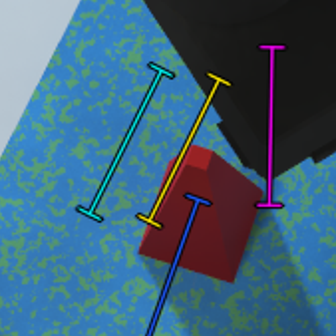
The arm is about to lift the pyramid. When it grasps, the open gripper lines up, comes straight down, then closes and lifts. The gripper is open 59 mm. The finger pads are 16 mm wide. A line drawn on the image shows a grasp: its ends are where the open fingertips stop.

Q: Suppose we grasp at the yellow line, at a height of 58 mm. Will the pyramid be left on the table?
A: No
